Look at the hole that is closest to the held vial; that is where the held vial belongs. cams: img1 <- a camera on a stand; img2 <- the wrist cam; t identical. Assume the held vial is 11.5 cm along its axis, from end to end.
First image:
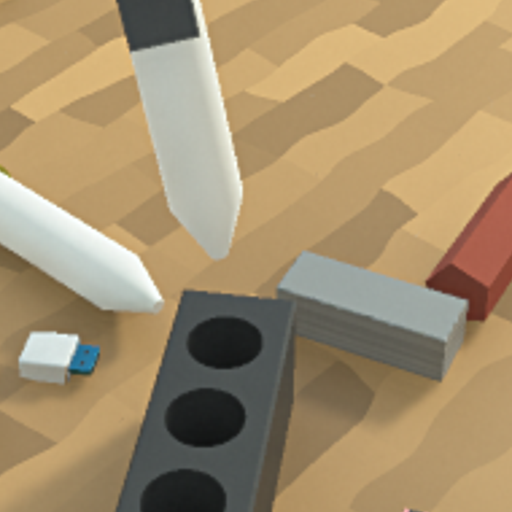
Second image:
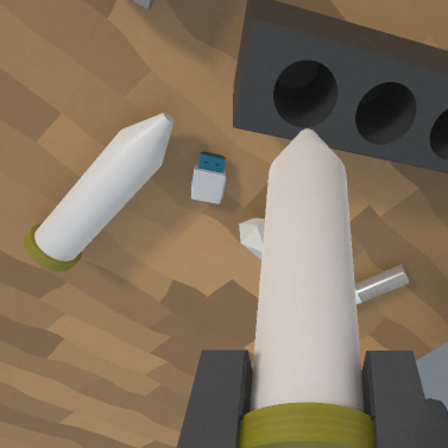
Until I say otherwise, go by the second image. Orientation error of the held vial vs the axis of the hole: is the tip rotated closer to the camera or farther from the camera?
Closer
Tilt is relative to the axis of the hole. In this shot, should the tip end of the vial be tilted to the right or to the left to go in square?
It should be tilted to the left.
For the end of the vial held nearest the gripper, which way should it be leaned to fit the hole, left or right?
right
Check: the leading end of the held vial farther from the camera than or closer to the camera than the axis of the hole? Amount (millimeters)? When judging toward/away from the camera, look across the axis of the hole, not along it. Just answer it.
Farther, 0.4 mm
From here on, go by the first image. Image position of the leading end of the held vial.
(219, 254)
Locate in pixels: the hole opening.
(224, 342)
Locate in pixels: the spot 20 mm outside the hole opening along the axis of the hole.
(225, 299)
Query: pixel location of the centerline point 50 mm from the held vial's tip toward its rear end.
(189, 131)
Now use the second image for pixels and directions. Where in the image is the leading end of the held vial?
(307, 136)
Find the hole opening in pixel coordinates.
(305, 95)
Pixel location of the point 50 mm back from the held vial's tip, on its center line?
(307, 237)
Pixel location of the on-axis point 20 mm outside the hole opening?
(311, 113)
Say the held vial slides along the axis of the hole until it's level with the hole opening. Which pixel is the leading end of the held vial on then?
(296, 99)
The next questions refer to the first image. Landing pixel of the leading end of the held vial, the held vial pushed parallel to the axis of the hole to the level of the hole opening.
(219, 335)
